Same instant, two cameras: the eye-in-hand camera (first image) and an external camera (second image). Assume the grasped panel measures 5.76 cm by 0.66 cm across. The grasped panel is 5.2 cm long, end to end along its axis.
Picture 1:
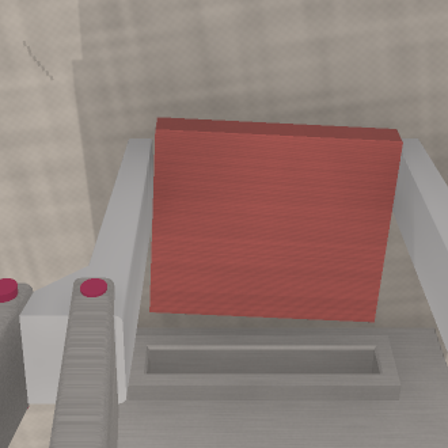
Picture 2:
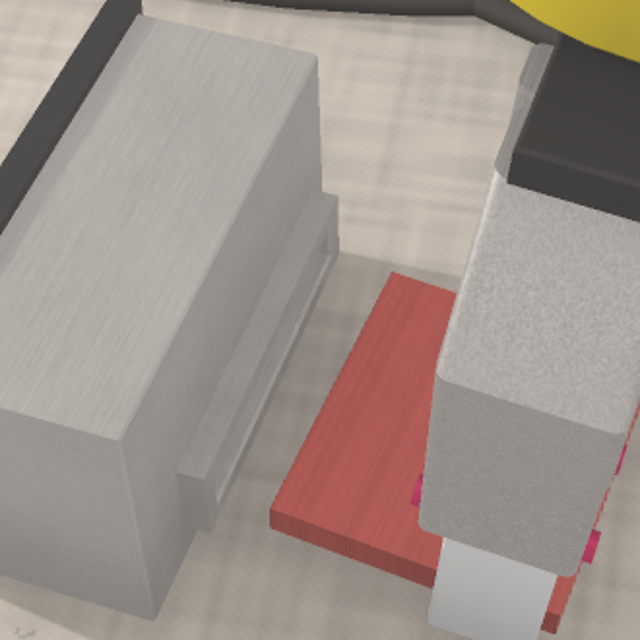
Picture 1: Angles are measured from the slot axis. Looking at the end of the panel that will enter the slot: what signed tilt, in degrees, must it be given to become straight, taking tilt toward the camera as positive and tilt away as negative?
-3°

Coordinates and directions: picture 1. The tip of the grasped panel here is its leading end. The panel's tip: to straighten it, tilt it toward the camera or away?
Away, by 3°.

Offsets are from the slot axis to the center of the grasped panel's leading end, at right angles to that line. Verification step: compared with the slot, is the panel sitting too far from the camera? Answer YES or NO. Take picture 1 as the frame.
YES

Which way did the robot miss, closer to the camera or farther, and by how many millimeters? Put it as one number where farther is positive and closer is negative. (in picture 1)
+6.7 mm
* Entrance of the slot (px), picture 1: (262, 359)
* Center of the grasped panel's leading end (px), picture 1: (261, 309)
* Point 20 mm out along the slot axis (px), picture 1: (264, 299)
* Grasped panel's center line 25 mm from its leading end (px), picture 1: (269, 227)
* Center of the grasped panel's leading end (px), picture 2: (333, 394)
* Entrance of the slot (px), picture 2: (277, 357)
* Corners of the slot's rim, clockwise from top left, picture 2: (330, 227), (331, 255), (218, 500), (215, 474)
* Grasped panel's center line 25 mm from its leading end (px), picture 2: (462, 439)
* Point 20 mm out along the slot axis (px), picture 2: (382, 385)
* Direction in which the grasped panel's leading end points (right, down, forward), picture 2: [-0.92, -0.32, 0.21]
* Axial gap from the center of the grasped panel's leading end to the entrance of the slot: 10.5 mm
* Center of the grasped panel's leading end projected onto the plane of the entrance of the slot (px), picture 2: (279, 379)
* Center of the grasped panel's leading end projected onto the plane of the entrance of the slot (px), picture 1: (260, 339)
